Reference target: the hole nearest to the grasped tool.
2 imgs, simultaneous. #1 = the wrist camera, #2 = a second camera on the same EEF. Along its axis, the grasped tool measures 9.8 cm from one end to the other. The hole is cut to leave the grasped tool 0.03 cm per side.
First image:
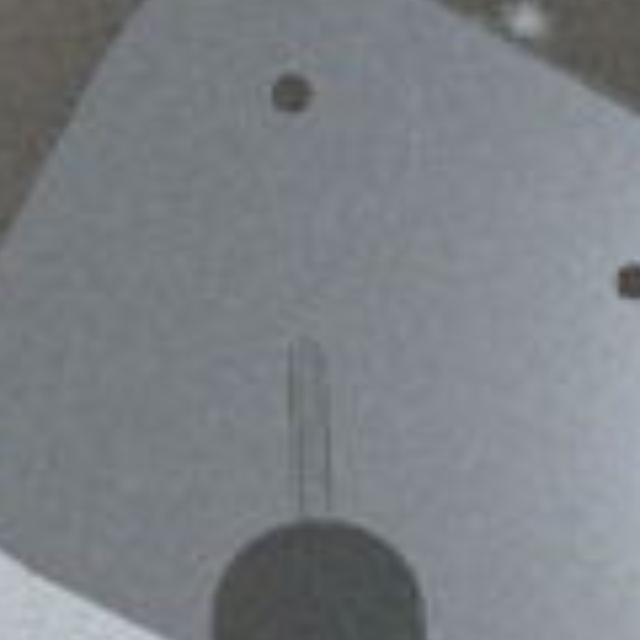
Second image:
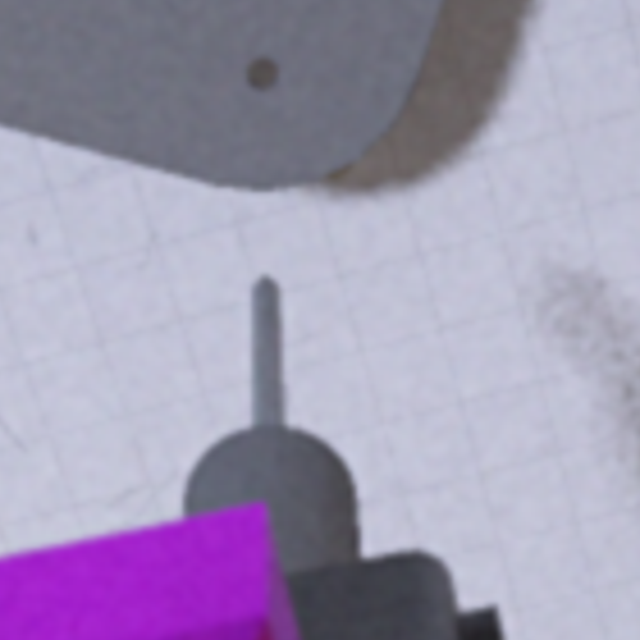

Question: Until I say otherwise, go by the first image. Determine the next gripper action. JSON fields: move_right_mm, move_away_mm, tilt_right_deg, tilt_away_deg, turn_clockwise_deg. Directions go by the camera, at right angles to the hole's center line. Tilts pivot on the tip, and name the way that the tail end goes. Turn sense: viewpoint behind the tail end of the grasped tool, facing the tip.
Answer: {"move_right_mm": -0.3, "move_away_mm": 0.0, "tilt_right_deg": 0, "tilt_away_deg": 0, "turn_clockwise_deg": 0}

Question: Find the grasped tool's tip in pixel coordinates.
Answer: (305,337)

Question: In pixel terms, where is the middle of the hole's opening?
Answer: (291,93)

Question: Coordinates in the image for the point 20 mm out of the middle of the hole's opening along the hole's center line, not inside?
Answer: (295,190)

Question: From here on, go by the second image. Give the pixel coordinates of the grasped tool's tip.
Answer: (265,276)

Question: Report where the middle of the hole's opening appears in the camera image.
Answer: (262,74)

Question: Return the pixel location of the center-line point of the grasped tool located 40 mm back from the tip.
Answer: (270,516)

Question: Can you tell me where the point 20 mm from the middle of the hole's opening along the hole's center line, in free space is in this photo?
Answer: (265,153)

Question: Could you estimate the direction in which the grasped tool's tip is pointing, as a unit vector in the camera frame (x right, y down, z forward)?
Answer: [0.00, -0.54, 0.84]

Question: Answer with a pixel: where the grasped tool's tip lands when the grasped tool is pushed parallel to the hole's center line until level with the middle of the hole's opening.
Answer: (260,74)

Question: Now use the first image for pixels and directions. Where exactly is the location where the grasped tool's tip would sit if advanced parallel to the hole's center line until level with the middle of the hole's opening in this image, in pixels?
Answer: (294,93)
